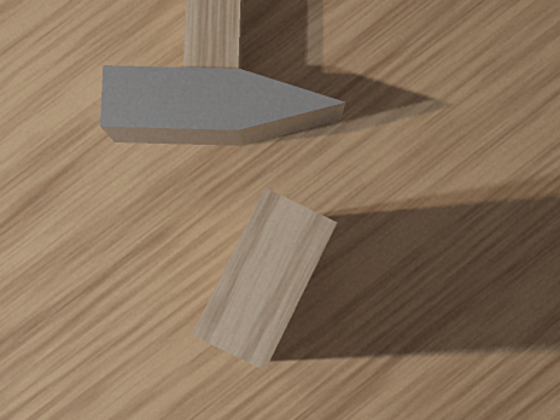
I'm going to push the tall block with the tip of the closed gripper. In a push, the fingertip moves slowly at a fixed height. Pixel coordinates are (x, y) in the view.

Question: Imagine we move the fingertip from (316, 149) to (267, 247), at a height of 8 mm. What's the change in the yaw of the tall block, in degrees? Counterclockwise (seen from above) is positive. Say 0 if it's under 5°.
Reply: 21
